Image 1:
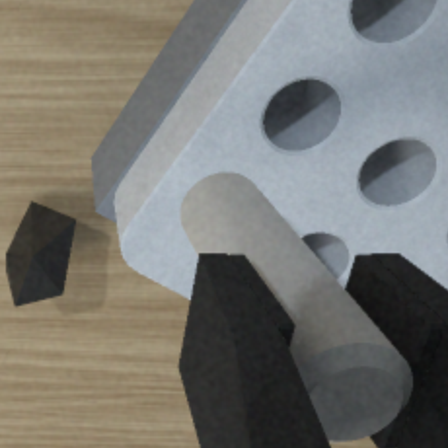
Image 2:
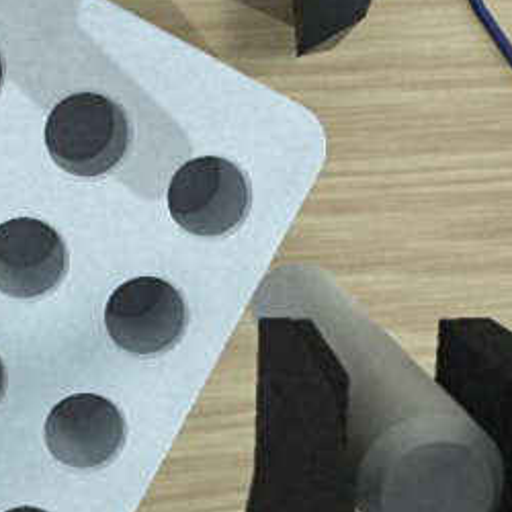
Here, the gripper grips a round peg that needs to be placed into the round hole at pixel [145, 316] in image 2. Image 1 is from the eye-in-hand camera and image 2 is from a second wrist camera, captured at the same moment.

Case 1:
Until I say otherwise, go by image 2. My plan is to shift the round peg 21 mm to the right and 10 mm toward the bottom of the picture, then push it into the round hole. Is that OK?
Not yet. That move goes the wrong way. Tilt the round peg's rear end 4° to the right, pivoting on its tip. Shift the round peg 21 mm to the left and 10 mm toward the bottom of the picture. Then slide it straight in.
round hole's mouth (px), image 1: [302, 117]
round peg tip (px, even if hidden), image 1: [217, 205]
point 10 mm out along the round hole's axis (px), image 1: [316, 131]
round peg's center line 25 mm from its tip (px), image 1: [256, 263]
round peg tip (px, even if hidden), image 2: [293, 303]
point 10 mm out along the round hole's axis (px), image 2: [152, 332]
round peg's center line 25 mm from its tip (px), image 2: [334, 357]
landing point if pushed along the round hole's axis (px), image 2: [251, 264]
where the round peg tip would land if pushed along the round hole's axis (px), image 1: [195, 157]
